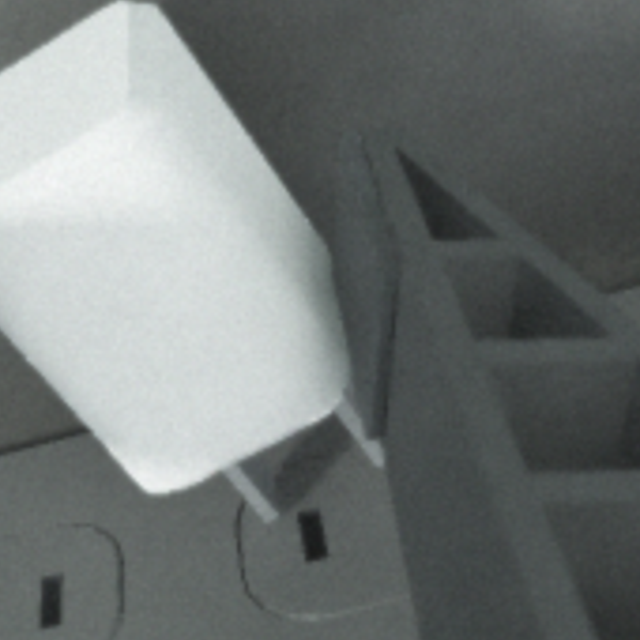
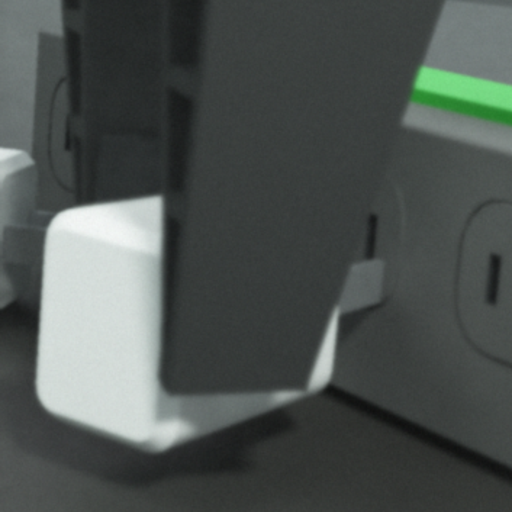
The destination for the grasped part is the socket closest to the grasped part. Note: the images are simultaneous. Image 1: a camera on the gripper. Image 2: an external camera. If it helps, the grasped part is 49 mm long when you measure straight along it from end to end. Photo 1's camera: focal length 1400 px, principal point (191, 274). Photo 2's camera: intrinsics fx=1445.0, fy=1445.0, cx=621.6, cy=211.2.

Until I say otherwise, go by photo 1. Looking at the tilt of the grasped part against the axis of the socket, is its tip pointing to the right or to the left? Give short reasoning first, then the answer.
Tip at (326, 473)
30 mm back along its center line: (161, 265)
If it were straight, that would be at (251, 231)
The difference has a component of 96.3 px to the left
At about 11.14 px/mm, that's 96.3 / 11.14 = 8.6 mm
Its back end leans asin(8.6 / 30) = 17° that way, so its tip points to the right
Answer: right
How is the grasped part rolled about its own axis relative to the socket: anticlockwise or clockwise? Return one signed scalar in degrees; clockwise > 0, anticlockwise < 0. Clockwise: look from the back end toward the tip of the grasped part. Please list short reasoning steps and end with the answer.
Across its tip, its midline runs from (265, 503) to (388, 442)
Matched to the socket, that would run from (266, 504) to (387, 441)
So it's rolled about 1° clockwise
Answer: +1
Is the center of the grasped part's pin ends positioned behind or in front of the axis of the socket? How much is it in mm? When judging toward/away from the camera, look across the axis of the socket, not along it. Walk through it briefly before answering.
Photo 1: tip at (326, 473), socket at (375, 518)
Photo 2: tip at (344, 270), socket at (344, 228)
Let g be the gap along the axis, d the offset away from photo 1's camera, and s the offset to the right in photo 1
s ≈ -3.4 mm
In photo 1 it looks 5.6 mm out along the axis: 0.71 g + 0.7 d + 0.01 s = 5.6
In photo 2 it looks 6.4 mm across the axis (down is positive): 0.98 d - 0.21 s = 6.4
Solving: g = 2.2 mm, d = 5.8 mm
Answer: behind, 5.8 mm
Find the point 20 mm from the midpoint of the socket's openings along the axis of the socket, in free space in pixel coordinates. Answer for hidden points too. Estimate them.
(330, 362)
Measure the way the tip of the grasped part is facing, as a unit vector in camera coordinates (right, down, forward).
[0.54, 0.69, 0.47]
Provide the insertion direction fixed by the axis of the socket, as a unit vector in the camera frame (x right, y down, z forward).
[0.28, 0.80, 0.54]
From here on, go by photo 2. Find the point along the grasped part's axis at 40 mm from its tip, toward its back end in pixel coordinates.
(154, 319)
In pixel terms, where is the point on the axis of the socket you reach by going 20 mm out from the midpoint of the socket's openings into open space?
(231, 235)
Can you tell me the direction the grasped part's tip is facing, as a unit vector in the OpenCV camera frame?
[0.42, -0.12, 0.90]
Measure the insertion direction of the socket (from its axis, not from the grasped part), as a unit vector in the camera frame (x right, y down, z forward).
[0.66, -0.04, 0.75]
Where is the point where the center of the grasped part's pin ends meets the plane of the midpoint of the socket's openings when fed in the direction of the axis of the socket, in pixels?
(355, 269)
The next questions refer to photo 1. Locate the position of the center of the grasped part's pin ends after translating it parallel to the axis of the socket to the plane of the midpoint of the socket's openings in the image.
(330, 488)
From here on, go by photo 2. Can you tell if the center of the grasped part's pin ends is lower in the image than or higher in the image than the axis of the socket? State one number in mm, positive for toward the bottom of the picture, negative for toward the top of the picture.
+6.5
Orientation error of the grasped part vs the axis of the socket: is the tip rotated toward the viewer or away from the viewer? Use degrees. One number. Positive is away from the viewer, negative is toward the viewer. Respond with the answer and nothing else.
+16
